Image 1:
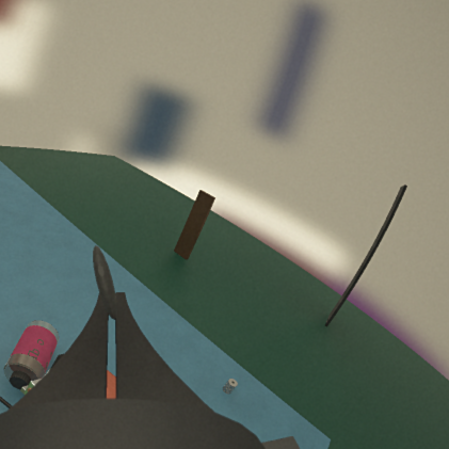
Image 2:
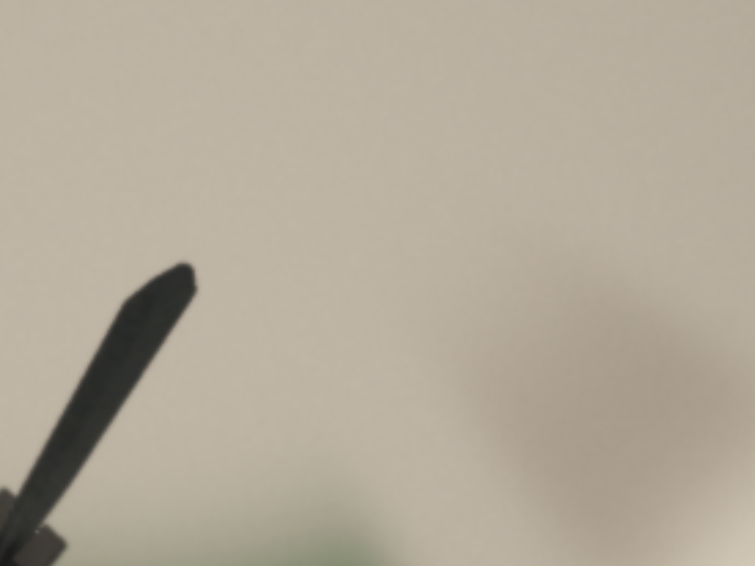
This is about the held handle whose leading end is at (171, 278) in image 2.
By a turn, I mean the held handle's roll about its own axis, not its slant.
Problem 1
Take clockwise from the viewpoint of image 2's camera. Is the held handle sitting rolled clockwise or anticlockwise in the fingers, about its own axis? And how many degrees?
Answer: 14.3° clockwise
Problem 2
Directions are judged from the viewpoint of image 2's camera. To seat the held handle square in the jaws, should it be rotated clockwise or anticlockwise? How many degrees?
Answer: 14.3° anticlockwise
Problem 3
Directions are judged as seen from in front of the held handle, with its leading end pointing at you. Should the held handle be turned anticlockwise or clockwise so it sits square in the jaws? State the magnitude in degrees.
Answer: 14.3° anticlockwise
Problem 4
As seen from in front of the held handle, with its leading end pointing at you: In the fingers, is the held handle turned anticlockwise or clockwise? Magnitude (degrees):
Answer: 14.3° clockwise
